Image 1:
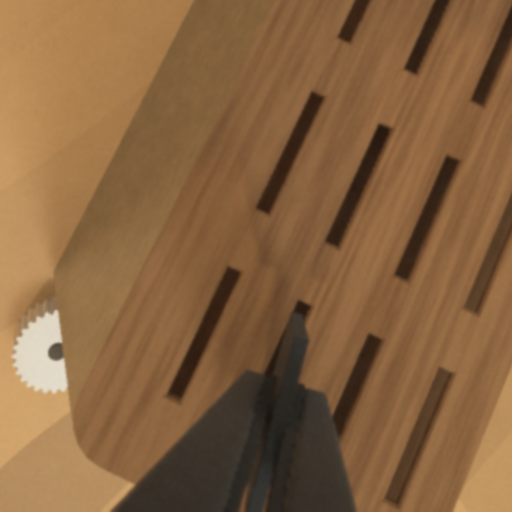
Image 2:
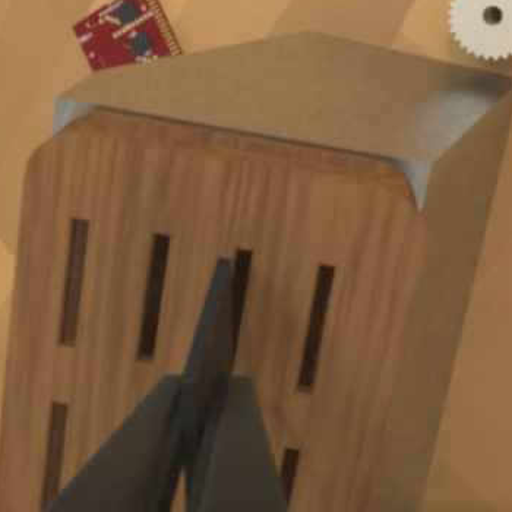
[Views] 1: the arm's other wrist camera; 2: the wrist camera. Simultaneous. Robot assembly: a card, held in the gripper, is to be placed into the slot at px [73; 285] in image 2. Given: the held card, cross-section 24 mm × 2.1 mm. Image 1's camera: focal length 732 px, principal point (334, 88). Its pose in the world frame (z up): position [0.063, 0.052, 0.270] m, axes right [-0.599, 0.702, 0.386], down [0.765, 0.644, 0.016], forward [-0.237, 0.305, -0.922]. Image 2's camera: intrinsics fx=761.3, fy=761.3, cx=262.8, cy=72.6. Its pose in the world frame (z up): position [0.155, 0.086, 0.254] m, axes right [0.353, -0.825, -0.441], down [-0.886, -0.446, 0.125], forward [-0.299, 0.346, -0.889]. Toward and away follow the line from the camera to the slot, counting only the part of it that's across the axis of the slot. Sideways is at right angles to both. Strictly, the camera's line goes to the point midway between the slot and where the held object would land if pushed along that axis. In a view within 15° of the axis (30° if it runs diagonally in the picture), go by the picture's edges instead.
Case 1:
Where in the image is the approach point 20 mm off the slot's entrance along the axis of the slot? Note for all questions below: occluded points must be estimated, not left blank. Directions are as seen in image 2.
(29, 348)
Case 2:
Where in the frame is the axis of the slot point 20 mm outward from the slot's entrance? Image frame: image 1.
(442, 476)
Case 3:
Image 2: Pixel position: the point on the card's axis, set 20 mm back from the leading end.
(206, 401)
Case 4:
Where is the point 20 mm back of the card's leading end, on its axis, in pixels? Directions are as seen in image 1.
(276, 409)
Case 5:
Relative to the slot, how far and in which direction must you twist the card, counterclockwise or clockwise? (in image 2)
Twist it 9° clockwise.
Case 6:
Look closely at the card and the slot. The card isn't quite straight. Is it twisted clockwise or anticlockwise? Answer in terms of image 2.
anticlockwise
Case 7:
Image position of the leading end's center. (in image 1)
(277, 382)
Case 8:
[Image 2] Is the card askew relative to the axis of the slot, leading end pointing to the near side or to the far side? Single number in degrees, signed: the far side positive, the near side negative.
-2
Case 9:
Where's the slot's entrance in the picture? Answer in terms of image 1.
(419, 435)
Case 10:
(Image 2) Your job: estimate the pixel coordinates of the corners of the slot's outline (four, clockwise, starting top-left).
(72, 219), (88, 222), (74, 349), (58, 346)
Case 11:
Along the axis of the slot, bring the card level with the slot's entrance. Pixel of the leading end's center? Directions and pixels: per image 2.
(229, 309)
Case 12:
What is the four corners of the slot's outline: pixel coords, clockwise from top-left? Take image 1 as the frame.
(439, 366), (453, 373), (398, 506), (384, 499)
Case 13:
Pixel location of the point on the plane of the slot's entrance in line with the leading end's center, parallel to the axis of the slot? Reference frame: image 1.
(277, 376)
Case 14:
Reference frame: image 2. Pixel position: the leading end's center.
(225, 322)
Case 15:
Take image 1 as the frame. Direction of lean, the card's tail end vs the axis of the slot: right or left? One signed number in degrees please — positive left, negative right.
-1
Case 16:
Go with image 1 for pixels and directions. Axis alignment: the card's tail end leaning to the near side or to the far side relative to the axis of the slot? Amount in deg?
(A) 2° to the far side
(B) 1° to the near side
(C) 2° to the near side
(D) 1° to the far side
C
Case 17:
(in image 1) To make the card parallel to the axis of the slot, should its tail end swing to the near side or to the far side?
far side
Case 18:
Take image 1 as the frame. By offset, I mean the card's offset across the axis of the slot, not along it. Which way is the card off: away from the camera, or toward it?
toward
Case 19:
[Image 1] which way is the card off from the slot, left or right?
left
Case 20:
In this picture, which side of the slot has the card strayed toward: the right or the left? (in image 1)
It has strayed toward the left.
